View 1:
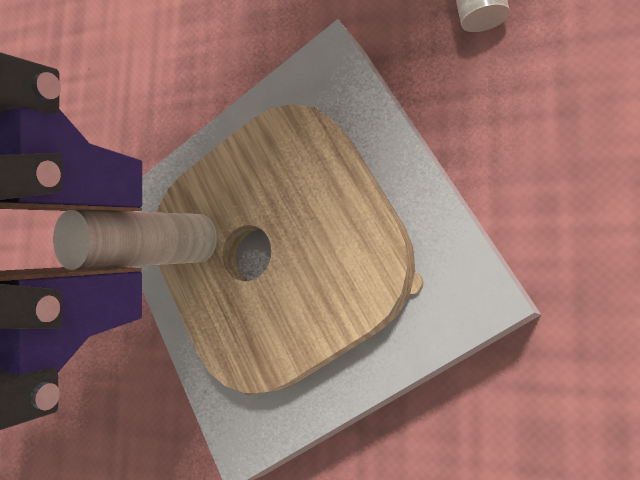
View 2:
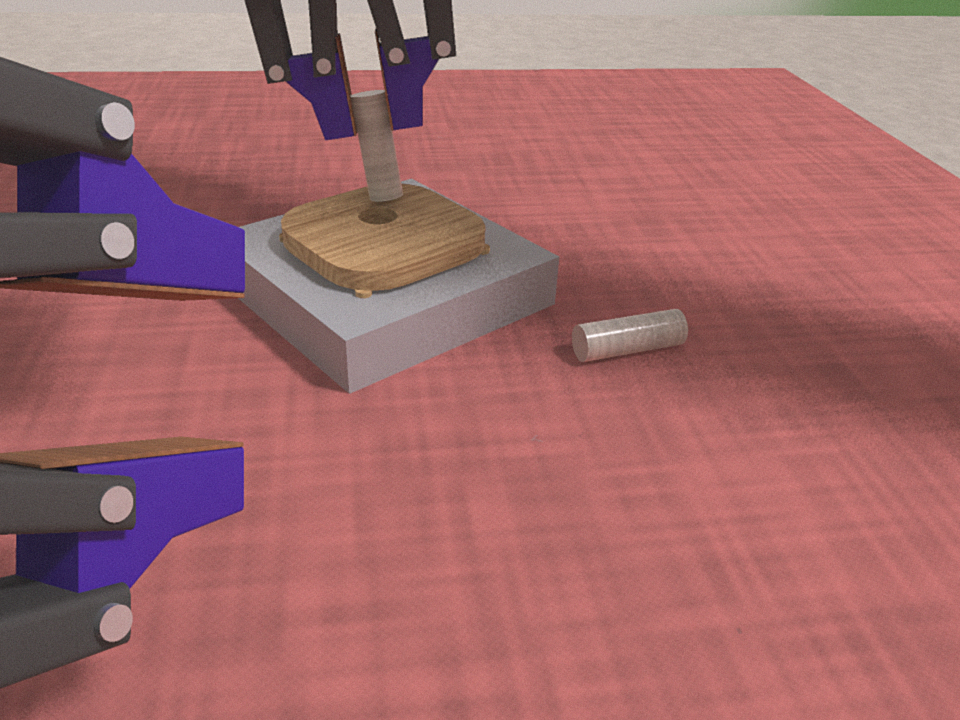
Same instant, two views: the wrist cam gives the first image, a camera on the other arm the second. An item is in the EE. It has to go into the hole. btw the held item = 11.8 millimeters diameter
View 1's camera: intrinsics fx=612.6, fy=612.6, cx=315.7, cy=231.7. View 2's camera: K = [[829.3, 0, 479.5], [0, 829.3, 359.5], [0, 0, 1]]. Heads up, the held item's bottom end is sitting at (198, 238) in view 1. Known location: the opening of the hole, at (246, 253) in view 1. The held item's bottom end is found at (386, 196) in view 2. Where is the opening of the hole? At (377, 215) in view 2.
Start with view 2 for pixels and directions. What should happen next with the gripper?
Tilt the item's back end 8° right and 9° towards the camera, pivoting on its tip. Move the item 3.2 mm left and 12.9 mm towards the camera. Then push it straight in.
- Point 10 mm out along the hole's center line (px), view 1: (223, 247)
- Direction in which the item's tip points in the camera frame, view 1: [0.55, 0.00, 0.83]
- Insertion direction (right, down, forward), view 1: [0.41, 0.15, 0.90]
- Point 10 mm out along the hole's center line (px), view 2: (376, 188)
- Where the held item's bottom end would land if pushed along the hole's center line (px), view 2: (386, 200)
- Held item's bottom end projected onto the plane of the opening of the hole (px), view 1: (202, 238)
